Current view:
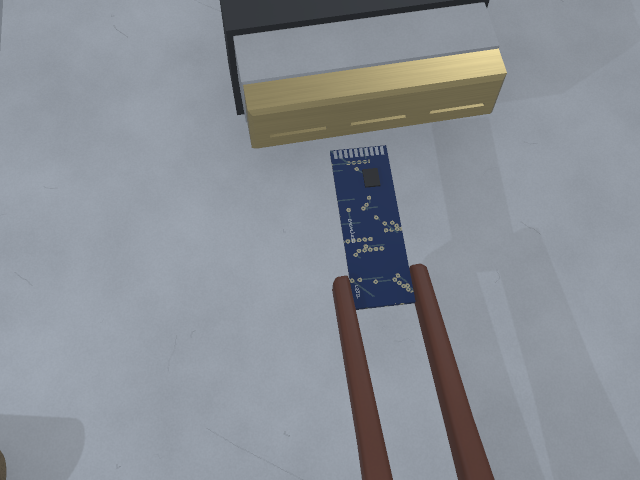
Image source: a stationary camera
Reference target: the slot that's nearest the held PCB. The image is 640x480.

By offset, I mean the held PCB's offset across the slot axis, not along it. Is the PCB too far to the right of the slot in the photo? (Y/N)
N
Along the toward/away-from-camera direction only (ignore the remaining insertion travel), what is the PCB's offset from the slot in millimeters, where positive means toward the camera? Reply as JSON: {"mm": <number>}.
{"mm": 2.6}
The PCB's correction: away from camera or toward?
Away from the camera.
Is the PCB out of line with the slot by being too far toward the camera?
Yes
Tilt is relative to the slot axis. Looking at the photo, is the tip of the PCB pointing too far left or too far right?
It's pointing too far right.
